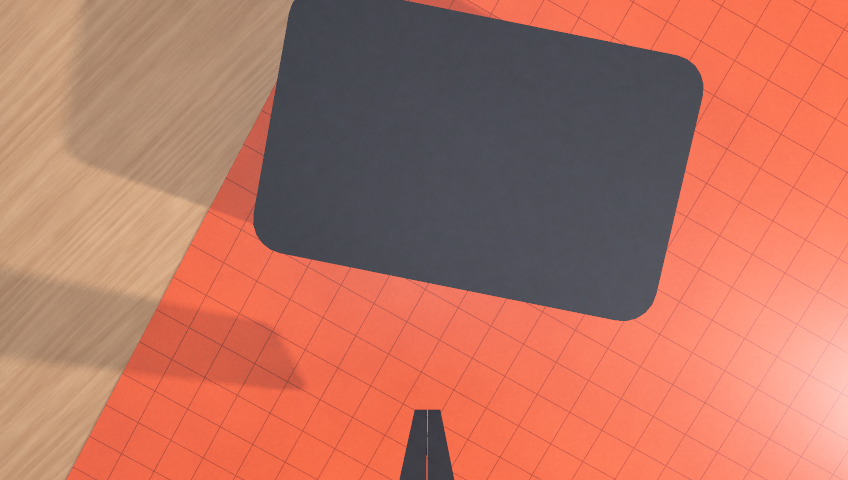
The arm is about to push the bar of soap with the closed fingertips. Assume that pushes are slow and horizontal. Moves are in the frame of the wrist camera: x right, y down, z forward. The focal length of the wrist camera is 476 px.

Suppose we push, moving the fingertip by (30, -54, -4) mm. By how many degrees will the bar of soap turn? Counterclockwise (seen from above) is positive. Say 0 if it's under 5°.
26

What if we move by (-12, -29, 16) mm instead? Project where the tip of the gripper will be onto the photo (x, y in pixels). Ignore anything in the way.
(383, 307)

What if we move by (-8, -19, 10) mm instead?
(396, 346)

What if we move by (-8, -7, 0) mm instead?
(396, 403)
